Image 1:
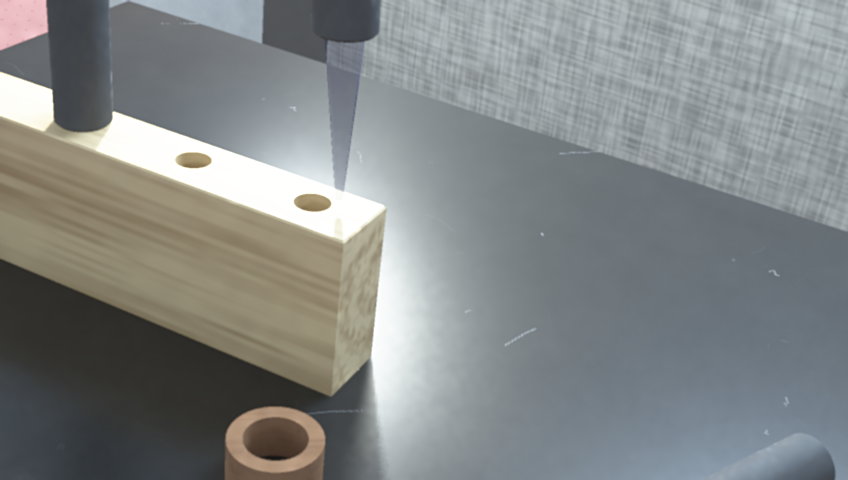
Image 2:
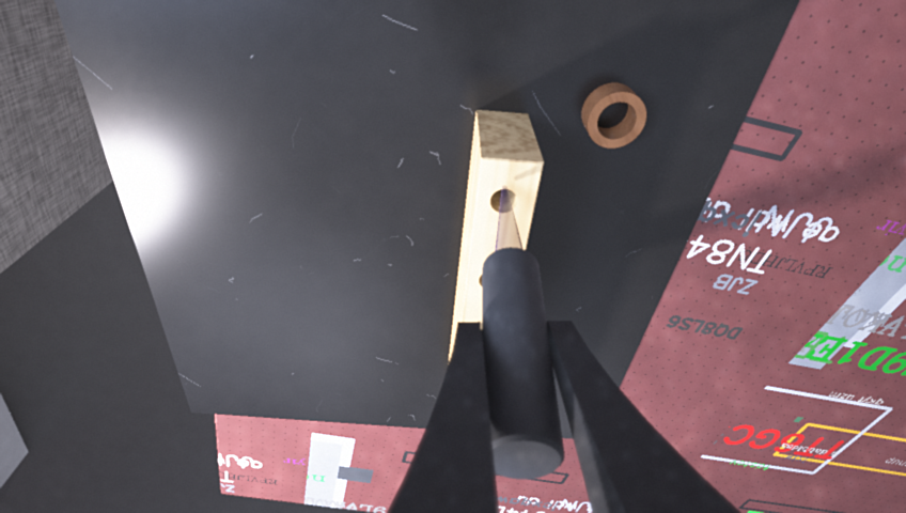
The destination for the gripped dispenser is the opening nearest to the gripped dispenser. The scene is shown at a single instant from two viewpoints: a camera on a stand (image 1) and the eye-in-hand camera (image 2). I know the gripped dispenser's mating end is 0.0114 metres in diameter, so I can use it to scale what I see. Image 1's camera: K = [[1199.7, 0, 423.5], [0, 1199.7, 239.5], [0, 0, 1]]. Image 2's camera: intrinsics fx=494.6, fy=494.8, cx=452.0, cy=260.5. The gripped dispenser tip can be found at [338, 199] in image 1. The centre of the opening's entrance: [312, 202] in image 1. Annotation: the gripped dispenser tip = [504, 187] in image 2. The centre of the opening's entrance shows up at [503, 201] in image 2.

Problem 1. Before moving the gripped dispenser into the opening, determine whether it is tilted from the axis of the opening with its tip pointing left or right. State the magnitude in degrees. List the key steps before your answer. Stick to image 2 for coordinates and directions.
Tip at [504, 187]
50 mm back along its center line: [509, 265]
If it were straight, that would be at [516, 259]
The difference has a component of 7.6 px left
At about 3.05 px/mm, that's 7.6 / 3.05 = 2.5 mm
Its rear end leans asin(2.5 / 50) = 3° that way, so its tip points right
Answer: right, 3°

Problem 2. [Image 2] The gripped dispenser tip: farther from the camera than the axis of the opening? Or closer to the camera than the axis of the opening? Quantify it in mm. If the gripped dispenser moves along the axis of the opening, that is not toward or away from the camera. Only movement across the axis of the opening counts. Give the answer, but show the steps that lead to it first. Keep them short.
Image 2: tip at [504, 187], opening at [503, 201]
Image 1: tip at [338, 199], opening at [312, 202]
Let g be the gap along the axis, d the offset away from image 2's camera, and s the offset to the right in image 2
s ≈ 1.4 mm
In image 2 it looks -5.4 mm out along the axis: 0.5 g + 0.87 d - 0.01 s = -5.4
In image 1 it looks 1.4 mm out along the axis: 0.87 g + 0.12 d - 0.48 s = 1.4
Solving: g = 3.5 mm, d = -8.2 mm
Answer: closer, 8.2 mm

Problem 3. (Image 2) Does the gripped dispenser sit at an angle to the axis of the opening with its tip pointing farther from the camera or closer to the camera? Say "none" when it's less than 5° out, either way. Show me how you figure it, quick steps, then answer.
If it were straight, the gripped dispenser would be seen about 28° from end-on
It's seen about 31° from end-on
Its rear end leans 31 - 28 = 3° farther from the camera, so its tip points closer to the camera
Answer: none

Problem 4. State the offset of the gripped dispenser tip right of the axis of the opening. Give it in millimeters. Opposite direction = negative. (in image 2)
+1.4
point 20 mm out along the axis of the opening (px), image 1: [316, 142]
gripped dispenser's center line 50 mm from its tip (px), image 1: [345, 36]
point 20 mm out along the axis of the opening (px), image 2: [507, 226]
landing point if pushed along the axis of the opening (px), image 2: [504, 183]
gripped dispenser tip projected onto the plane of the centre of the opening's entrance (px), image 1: [338, 209]

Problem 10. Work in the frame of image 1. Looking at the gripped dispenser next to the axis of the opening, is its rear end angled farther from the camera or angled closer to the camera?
farther

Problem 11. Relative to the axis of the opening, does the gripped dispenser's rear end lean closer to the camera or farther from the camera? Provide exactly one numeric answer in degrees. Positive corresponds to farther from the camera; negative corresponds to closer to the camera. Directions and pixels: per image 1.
+3
